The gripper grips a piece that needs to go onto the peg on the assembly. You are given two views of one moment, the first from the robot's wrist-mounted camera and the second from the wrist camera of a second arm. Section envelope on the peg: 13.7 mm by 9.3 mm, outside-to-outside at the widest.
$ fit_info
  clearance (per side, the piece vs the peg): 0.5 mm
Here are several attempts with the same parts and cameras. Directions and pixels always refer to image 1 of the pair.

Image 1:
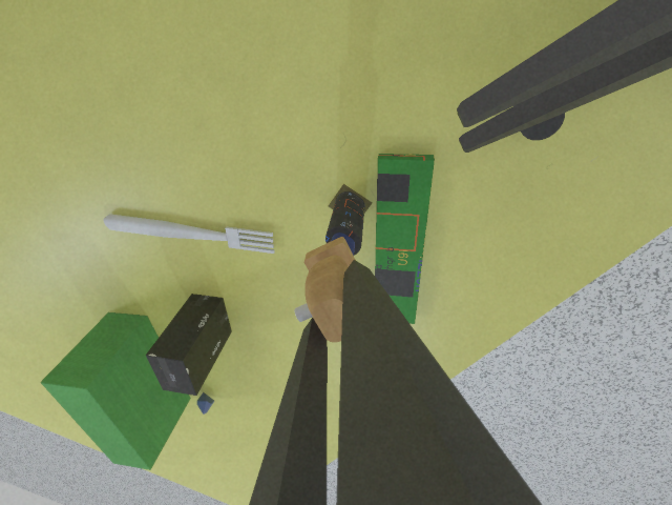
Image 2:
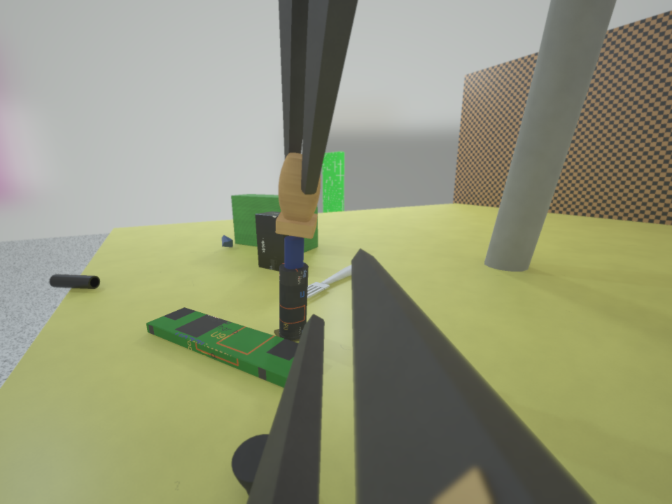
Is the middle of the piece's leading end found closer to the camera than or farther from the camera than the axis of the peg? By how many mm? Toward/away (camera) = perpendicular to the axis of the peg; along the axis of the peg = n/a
0.3 mm closer
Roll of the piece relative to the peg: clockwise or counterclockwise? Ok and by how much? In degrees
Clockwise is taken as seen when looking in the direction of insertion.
31° clockwise
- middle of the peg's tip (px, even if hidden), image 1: (339, 261)
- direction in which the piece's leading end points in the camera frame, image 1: [0.01, -0.36, 0.93]

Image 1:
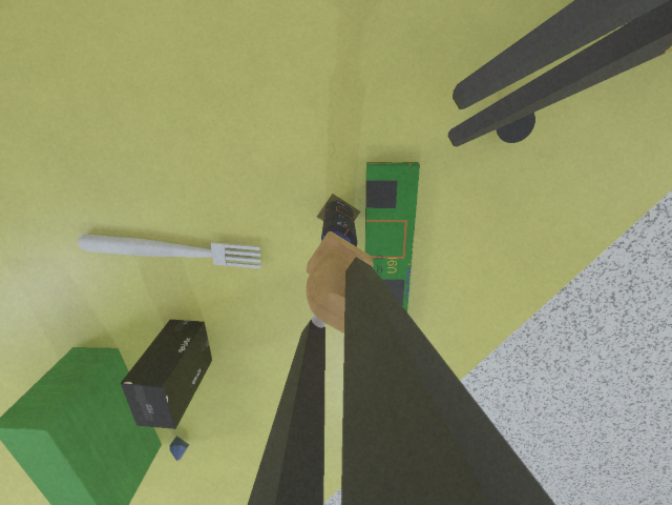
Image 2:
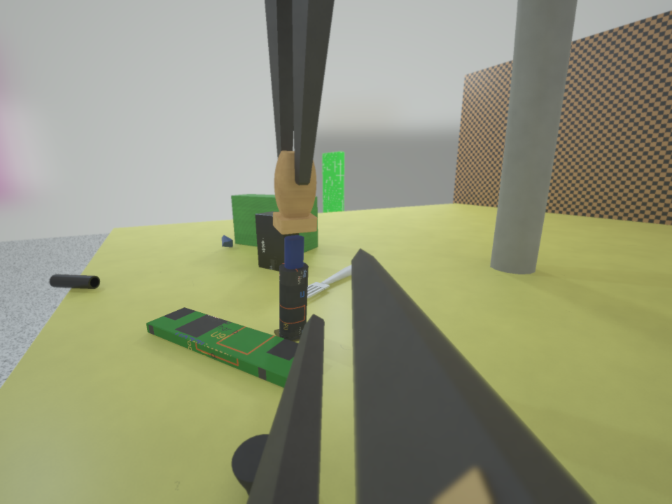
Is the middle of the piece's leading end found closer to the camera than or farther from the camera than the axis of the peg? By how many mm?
0.0 mm
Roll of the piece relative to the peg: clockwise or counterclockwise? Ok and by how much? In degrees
0°
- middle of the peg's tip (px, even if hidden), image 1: (339, 255)
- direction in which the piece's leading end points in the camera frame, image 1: [0.01, -0.36, 0.93]

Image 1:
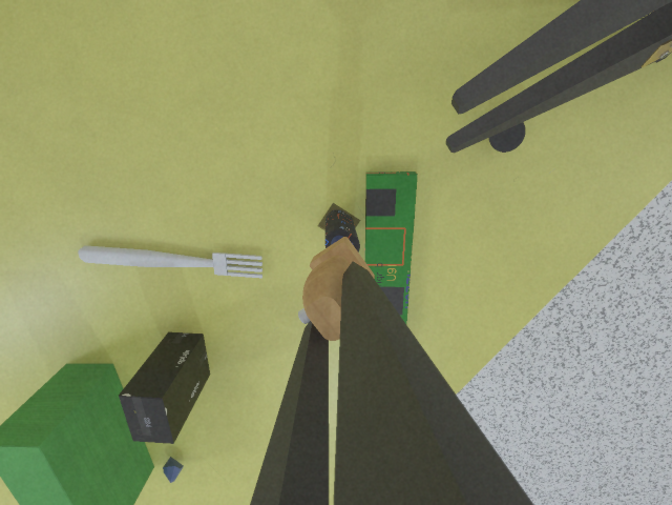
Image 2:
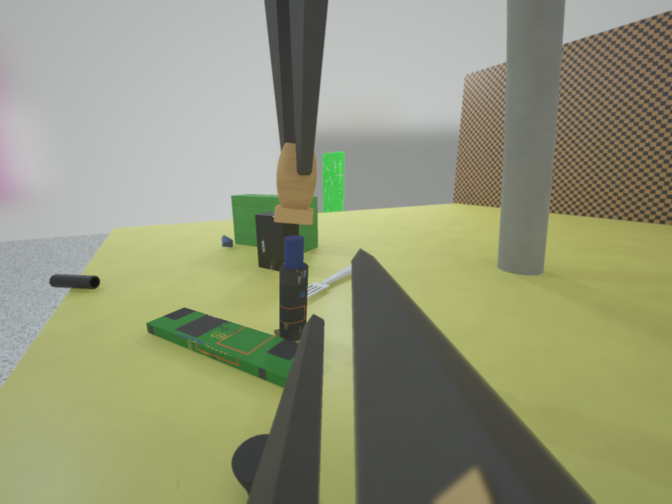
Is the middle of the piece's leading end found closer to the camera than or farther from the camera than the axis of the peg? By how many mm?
1.3 mm farther
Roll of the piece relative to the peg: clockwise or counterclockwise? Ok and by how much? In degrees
21° clockwise
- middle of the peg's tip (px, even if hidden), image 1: (344, 256)
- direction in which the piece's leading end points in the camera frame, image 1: [0.12, -0.34, 0.93]

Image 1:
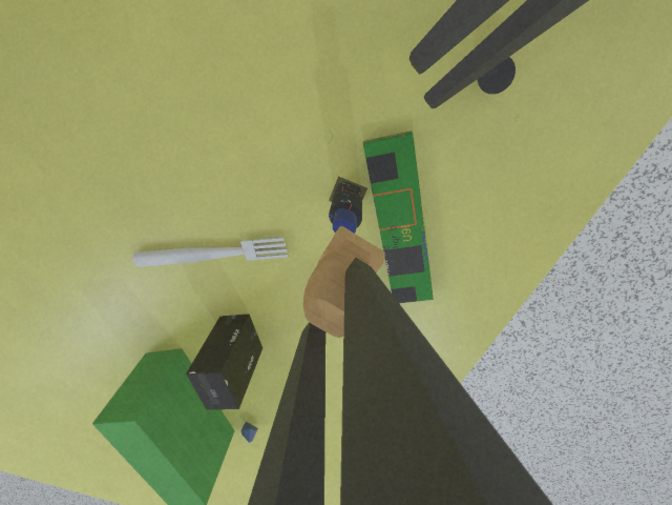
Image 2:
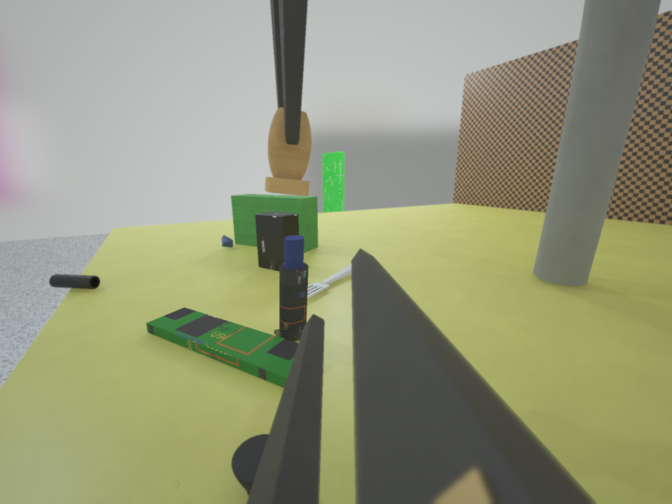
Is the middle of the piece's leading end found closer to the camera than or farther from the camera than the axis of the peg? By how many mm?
2.4 mm farther
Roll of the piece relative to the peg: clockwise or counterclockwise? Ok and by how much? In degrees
8° clockwise
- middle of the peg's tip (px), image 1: (344, 228)
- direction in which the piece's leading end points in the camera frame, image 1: [0.21, -0.45, 0.87]
